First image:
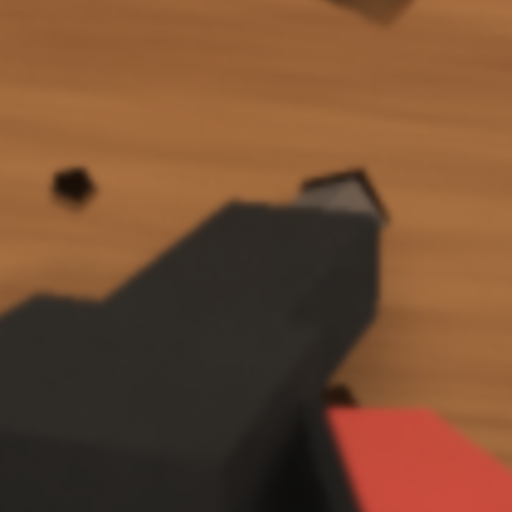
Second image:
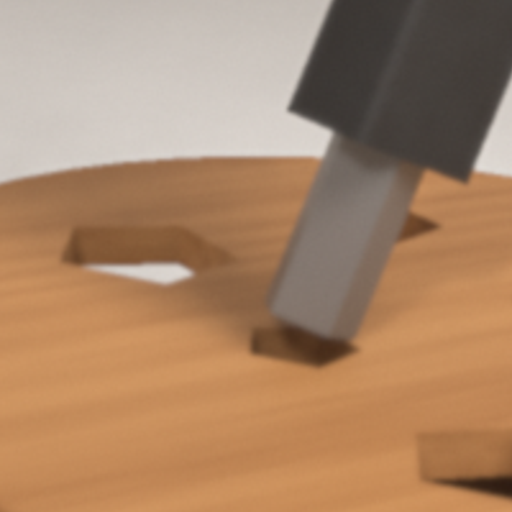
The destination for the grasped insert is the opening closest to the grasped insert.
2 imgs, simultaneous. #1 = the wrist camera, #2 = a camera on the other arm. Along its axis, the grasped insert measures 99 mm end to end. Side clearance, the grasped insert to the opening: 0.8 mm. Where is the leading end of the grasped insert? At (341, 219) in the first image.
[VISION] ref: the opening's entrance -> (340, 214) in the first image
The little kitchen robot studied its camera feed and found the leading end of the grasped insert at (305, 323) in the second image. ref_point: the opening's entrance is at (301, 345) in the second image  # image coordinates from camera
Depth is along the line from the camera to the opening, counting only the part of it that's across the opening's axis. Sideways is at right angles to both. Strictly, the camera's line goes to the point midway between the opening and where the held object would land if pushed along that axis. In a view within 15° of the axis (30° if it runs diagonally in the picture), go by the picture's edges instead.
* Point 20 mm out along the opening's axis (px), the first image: (364, 263)
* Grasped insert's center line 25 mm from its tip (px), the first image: (288, 272)
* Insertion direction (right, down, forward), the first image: [0.00, -0.19, 0.98]
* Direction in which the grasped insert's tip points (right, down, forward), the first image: [0.37, -0.15, 0.92]
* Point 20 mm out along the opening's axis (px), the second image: (317, 166)
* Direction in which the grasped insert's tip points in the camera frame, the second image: [-0.38, 0.92, 0.06]
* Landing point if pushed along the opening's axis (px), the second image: (303, 345)
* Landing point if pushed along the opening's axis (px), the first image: (338, 213)

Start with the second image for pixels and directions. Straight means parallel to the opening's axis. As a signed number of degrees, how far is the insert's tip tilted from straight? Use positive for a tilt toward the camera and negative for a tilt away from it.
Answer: +14°

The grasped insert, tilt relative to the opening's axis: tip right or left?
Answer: Left

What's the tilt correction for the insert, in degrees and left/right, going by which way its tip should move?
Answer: 17° right
